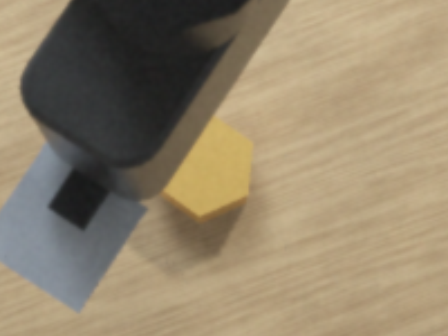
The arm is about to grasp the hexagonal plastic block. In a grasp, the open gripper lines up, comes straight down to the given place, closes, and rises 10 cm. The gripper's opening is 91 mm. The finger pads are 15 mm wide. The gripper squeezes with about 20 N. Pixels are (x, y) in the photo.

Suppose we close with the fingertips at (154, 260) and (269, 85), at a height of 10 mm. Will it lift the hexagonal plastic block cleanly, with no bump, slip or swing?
Yes
